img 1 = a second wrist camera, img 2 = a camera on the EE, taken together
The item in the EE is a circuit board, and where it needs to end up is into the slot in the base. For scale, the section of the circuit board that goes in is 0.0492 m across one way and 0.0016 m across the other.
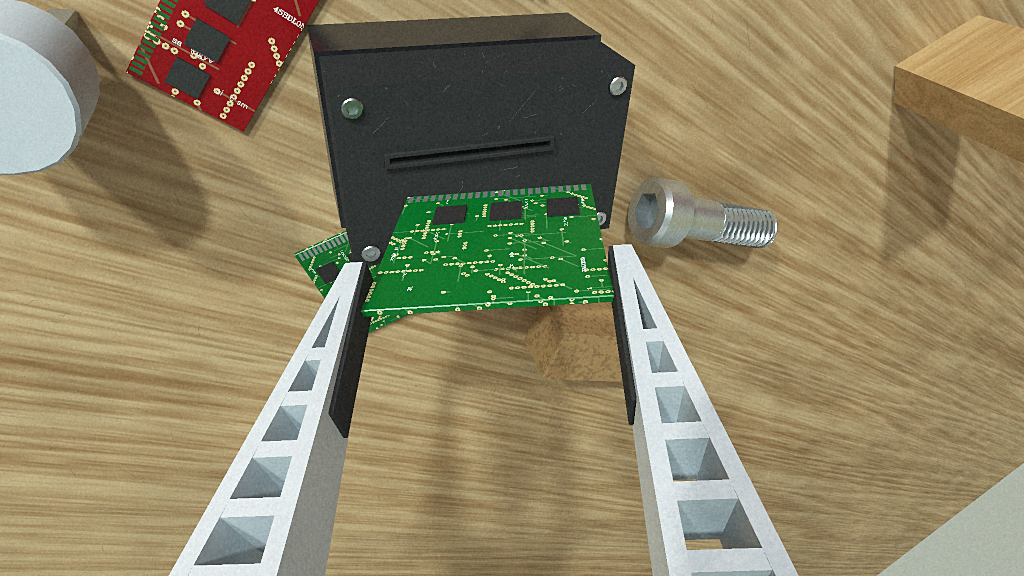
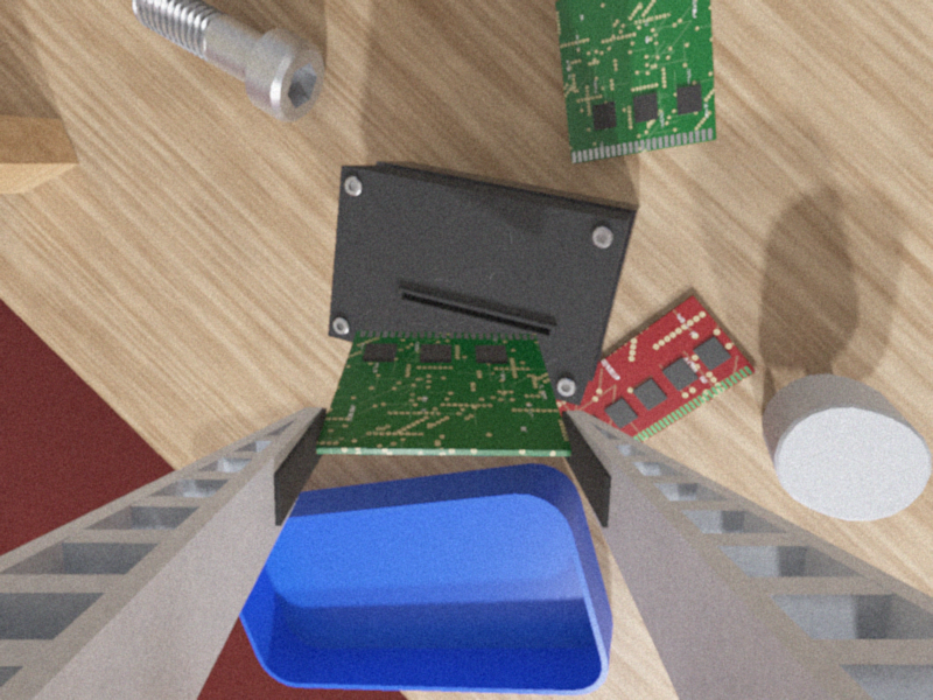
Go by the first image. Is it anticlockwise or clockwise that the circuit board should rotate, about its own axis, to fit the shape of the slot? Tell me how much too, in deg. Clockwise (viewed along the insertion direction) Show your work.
Across its leading end, its midline runs from (410, 199) to (588, 186)
Matched to the slot, that would run from (409, 190) to (588, 195)
So it's rolled about 7° anticlockwise
So: 7° clockwise
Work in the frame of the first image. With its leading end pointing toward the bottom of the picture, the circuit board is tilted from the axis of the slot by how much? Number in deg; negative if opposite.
6
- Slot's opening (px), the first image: (473, 152)
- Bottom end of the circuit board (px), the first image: (498, 192)
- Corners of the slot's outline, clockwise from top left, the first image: (390, 158), (550, 141), (549, 147), (391, 165)
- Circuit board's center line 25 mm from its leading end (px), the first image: (493, 236)
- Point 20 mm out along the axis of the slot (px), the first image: (493, 184)
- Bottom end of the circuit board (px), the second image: (446, 334)
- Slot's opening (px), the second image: (473, 313)
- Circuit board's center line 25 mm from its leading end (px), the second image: (445, 378)
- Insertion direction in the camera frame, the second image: [0.31, -0.29, 0.91]
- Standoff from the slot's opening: 25.2 mm
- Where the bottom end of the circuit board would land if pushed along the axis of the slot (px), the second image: (473, 313)
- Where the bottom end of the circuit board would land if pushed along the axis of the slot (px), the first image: (473, 152)
